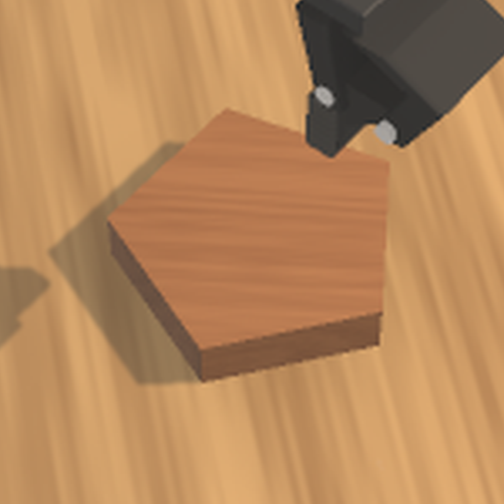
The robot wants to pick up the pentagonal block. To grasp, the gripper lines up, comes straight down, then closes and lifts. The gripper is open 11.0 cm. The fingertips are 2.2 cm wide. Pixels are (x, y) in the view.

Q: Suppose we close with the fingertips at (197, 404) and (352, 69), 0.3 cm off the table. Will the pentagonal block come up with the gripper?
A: Yes.
